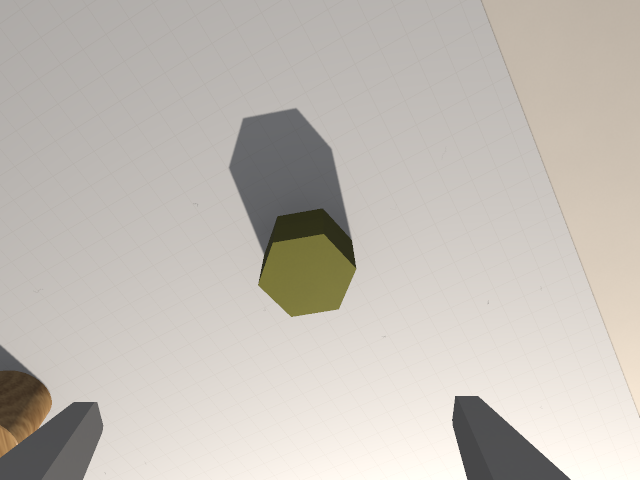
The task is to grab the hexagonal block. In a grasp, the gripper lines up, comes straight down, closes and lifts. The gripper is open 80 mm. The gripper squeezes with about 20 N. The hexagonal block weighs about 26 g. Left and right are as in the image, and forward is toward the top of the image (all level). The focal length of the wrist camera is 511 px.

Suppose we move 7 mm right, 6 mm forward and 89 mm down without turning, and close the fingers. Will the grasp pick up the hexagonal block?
No.

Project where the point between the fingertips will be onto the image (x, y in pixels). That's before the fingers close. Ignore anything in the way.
[310, 229]
